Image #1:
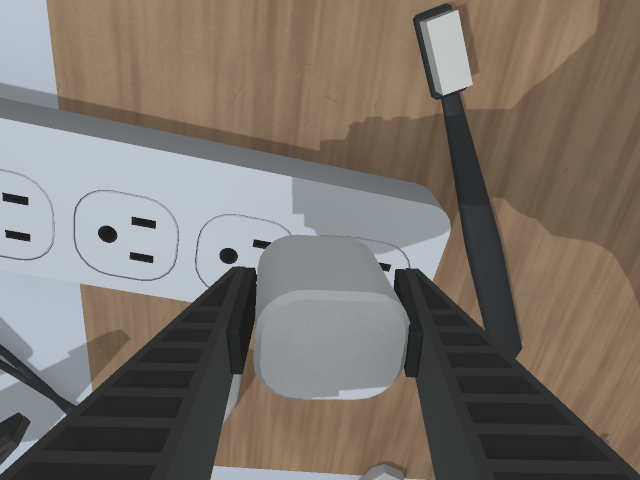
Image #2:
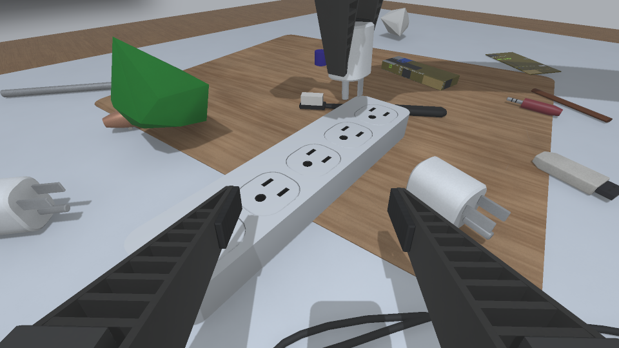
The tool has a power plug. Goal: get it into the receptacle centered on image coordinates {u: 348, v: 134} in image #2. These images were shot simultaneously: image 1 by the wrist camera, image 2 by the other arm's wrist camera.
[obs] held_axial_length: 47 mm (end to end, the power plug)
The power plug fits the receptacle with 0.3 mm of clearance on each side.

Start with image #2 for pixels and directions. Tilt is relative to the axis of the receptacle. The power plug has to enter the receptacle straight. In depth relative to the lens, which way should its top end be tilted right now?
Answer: Toward the lens

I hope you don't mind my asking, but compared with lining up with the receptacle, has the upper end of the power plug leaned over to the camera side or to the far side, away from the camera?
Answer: Far side

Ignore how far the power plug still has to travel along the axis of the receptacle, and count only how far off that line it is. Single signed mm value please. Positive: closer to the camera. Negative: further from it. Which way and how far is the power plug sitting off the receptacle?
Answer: -23

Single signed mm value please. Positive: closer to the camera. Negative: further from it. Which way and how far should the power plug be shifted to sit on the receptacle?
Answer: 23

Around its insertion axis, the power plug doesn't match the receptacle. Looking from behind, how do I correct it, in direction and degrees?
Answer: Clockwise by 6°

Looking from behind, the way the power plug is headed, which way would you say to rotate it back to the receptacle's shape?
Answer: Clockwise.

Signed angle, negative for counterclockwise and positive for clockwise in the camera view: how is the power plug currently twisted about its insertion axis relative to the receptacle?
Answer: -6°

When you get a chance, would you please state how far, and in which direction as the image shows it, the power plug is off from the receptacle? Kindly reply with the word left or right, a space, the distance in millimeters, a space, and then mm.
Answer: left 2 mm

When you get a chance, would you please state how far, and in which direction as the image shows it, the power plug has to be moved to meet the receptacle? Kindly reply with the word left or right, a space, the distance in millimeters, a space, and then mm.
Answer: right 2 mm

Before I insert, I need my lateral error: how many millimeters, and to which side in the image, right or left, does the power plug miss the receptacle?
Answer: 2 mm, left

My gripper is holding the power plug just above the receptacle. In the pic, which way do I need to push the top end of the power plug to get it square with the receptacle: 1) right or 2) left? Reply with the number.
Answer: 1

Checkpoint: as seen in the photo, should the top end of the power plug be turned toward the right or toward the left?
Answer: right

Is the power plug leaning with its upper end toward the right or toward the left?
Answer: Its upper end is leaning toward the left.
